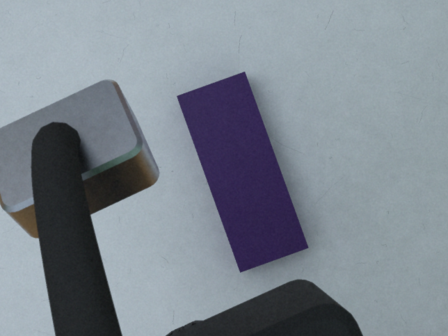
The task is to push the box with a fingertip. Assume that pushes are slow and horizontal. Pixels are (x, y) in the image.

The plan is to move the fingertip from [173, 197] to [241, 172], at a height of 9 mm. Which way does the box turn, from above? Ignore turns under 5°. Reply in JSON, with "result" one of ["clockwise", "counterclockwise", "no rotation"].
{"result": "no rotation"}
